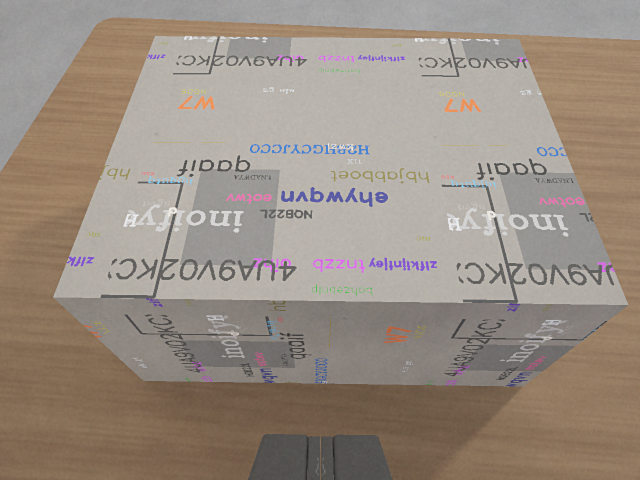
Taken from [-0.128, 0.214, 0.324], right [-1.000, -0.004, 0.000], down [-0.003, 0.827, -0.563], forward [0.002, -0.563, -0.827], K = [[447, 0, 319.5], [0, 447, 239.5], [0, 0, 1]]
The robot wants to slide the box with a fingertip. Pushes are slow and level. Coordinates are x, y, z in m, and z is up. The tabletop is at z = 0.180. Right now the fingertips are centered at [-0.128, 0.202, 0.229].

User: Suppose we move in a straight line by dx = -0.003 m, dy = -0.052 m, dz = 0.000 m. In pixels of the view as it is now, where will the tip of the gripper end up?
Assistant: [333, 241]

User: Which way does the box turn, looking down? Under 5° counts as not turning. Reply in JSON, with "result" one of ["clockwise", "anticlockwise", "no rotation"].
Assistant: {"result": "no rotation"}
